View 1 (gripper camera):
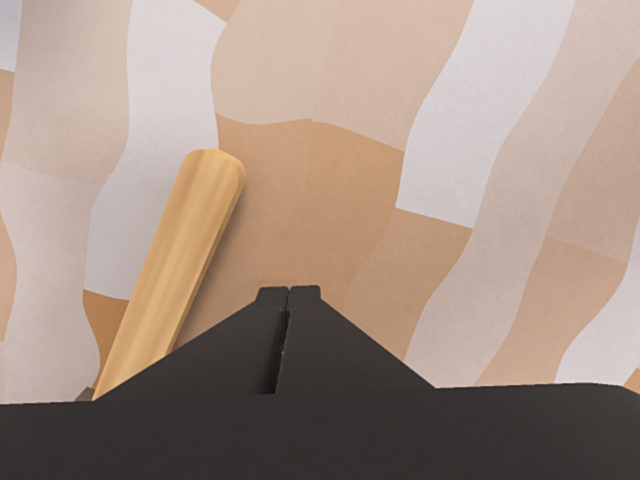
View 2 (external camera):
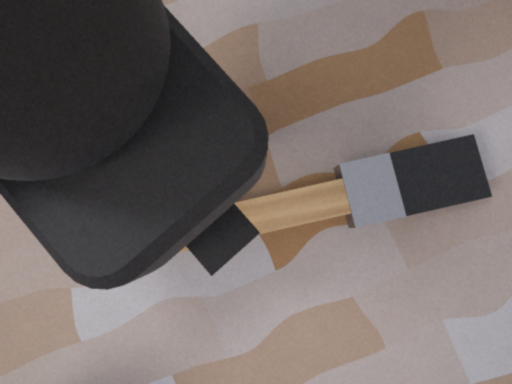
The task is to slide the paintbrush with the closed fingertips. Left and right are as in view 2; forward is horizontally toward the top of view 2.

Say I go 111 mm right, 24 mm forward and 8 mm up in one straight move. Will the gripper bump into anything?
No
